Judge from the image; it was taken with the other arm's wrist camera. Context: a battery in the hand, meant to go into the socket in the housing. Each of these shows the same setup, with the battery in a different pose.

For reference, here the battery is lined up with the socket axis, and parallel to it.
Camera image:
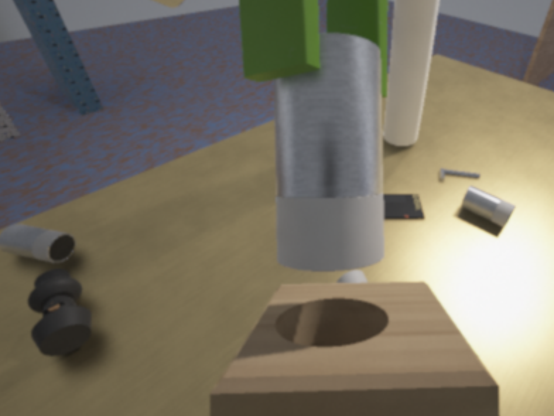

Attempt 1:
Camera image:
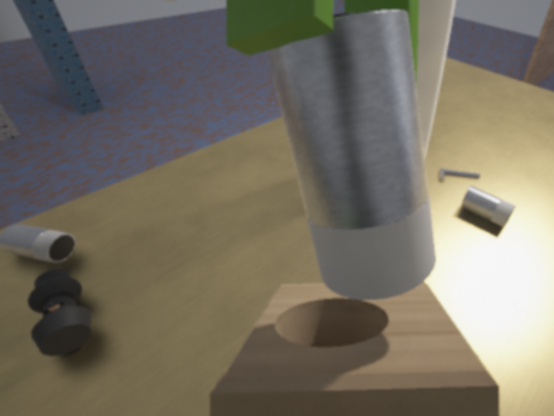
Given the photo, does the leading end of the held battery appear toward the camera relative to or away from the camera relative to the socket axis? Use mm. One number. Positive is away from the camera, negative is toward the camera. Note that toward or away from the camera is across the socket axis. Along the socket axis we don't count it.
-6.8
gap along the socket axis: 15.2 mm

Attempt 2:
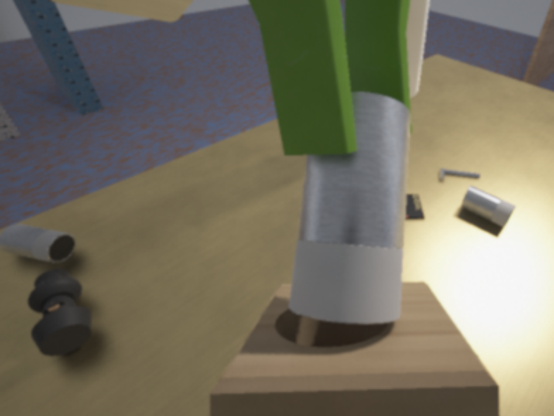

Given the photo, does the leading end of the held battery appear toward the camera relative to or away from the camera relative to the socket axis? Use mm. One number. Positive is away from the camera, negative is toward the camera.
-3.4
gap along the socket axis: 2.9 mm

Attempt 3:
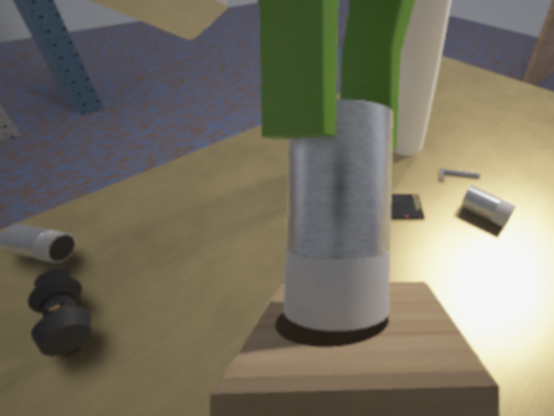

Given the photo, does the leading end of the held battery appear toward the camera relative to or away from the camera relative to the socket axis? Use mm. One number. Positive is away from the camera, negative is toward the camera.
1.7
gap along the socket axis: 1.4 mm

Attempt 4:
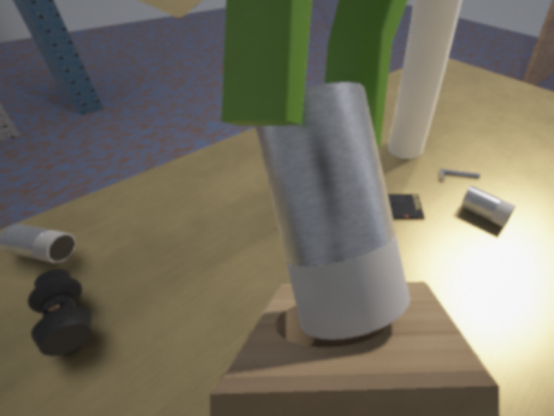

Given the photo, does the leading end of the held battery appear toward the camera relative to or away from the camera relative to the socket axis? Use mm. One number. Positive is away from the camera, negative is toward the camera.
-4.0
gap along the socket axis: 3.6 mm

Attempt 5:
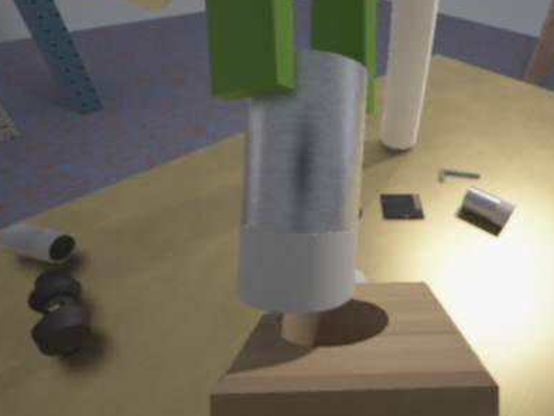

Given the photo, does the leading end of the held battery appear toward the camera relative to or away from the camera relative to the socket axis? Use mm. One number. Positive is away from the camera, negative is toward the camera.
-5.5
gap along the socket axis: 9.4 mm

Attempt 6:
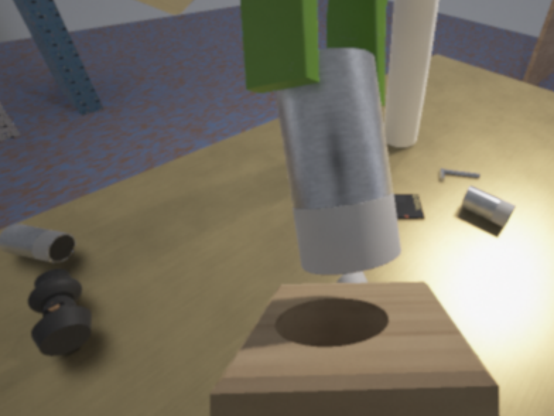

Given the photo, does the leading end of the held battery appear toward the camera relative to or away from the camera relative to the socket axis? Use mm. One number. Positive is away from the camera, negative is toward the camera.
4.8
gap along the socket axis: 13.5 mm
